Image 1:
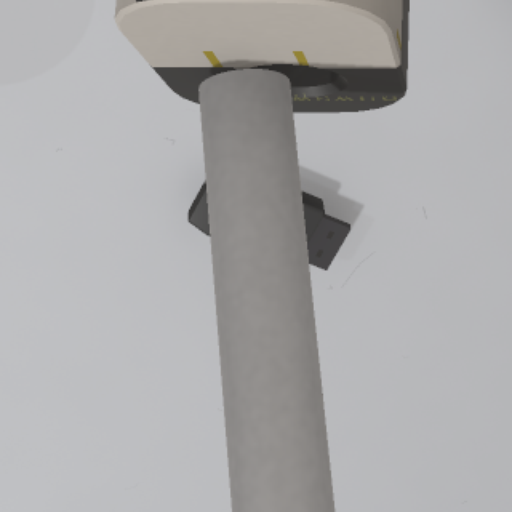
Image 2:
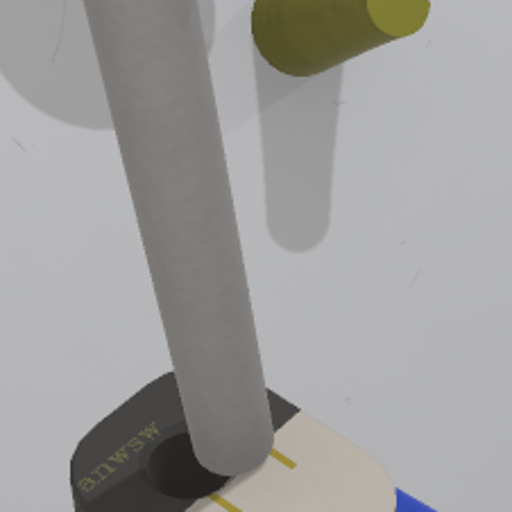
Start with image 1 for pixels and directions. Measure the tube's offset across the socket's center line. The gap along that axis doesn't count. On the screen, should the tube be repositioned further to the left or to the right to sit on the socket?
It should be repositioned further to the right.
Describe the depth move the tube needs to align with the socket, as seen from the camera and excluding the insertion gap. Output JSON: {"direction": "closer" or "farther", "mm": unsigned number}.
{"direction": "farther", "mm": 1.1}
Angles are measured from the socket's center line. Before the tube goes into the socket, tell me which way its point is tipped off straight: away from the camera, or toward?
Away
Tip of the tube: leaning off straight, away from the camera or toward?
Away
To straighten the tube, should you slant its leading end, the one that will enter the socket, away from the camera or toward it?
toward
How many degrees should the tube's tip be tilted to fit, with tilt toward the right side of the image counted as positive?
8°
